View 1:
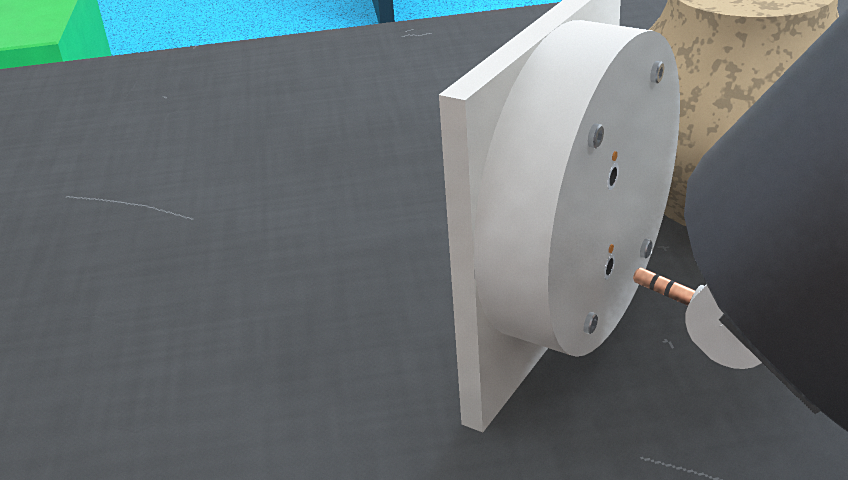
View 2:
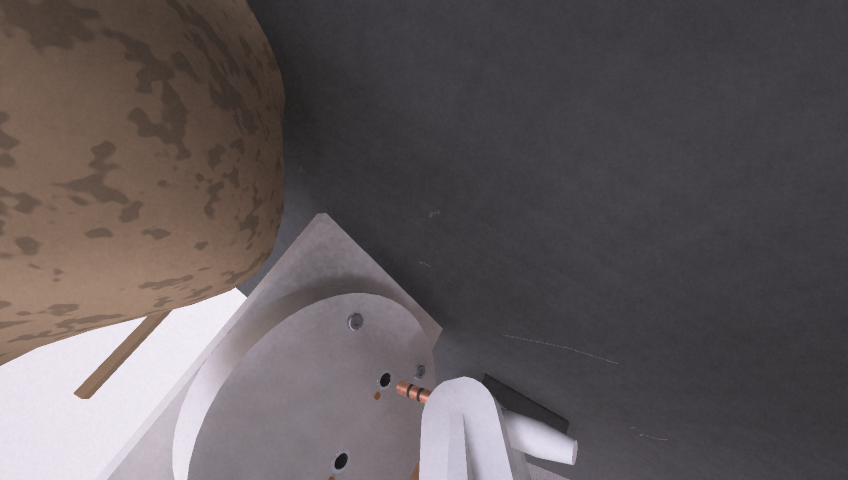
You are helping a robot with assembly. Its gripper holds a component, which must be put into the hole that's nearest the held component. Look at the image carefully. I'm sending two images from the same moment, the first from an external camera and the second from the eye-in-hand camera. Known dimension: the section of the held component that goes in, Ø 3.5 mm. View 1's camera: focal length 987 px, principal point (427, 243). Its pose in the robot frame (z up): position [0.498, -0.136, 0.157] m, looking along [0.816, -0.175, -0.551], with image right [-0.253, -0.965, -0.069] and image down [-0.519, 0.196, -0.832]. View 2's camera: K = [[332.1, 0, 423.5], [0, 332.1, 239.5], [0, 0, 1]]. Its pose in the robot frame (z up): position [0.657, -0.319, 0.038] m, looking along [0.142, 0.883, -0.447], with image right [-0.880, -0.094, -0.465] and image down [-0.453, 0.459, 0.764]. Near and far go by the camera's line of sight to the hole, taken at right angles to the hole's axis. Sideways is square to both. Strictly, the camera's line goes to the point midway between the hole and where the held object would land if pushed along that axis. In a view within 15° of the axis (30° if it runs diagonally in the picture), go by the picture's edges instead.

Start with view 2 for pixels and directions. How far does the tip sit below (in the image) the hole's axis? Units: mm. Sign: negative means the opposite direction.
0
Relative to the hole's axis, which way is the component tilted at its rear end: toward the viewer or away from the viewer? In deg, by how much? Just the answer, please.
7° away
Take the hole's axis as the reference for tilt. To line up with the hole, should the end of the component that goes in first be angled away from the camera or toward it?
away
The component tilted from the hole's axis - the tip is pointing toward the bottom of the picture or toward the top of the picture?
Down
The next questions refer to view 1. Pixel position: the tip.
(635, 274)
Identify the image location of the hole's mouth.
(609, 266)
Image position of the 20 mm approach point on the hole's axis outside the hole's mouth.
(698, 290)
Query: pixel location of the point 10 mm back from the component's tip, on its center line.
(678, 292)
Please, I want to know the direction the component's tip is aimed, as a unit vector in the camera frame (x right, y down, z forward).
[-0.78, -0.37, 0.50]
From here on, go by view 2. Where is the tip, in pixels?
(398, 386)
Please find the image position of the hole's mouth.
(385, 379)
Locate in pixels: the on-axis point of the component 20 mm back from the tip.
(459, 409)
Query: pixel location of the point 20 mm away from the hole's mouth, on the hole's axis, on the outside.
(434, 404)
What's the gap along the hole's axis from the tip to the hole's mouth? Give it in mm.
6 mm
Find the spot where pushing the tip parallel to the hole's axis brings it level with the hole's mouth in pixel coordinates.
(385, 379)
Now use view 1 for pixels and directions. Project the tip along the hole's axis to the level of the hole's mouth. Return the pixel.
(609, 266)
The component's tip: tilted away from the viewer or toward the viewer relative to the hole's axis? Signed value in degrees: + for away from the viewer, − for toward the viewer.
+2
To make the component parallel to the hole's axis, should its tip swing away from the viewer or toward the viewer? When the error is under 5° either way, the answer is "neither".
neither
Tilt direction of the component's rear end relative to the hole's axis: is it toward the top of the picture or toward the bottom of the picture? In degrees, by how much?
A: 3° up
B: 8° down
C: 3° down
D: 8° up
B
